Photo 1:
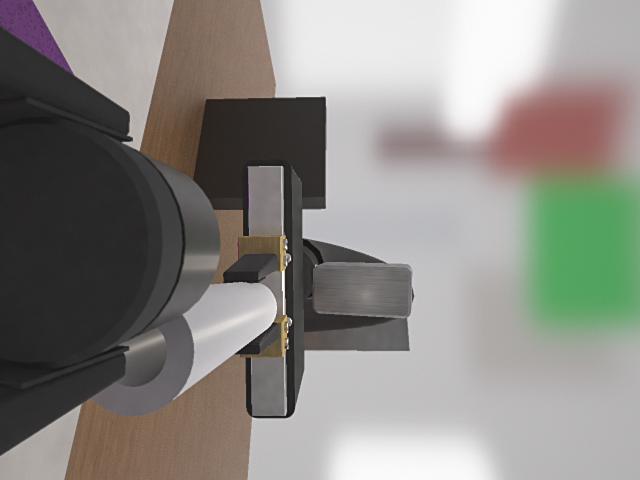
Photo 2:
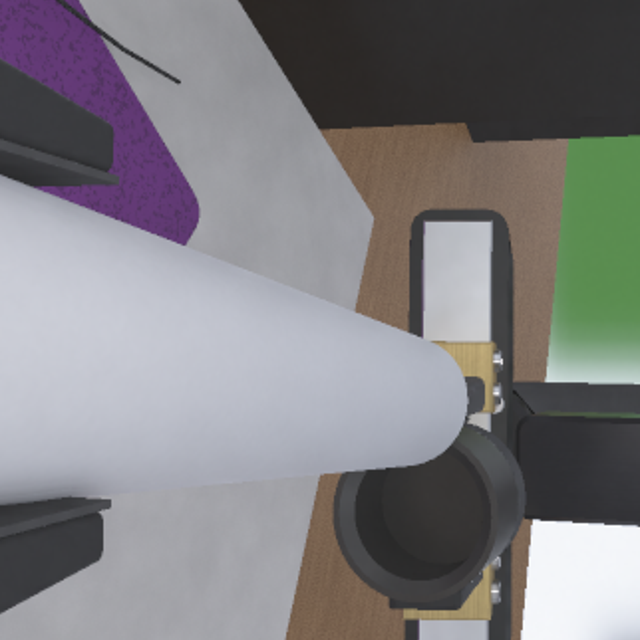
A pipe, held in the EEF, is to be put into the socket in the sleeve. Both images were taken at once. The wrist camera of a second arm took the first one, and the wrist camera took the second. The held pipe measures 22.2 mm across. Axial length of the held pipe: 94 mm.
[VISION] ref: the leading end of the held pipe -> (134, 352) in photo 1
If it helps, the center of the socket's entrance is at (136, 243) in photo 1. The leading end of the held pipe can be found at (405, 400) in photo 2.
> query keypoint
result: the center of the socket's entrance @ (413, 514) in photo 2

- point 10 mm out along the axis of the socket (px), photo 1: (161, 243)
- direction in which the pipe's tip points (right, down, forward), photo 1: [-0.05, -0.09, -1.00]
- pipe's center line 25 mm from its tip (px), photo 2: (344, 392)
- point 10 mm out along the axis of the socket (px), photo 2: (392, 524)
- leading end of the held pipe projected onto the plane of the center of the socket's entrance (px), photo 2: (409, 400)
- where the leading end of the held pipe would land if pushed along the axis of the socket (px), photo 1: (128, 355)

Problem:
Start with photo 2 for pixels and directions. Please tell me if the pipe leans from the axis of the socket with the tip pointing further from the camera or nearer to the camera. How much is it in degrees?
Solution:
further, 1°

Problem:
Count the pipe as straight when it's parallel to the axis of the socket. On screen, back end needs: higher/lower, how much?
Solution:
Lower, 4°

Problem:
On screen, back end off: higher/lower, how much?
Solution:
Higher, 4°
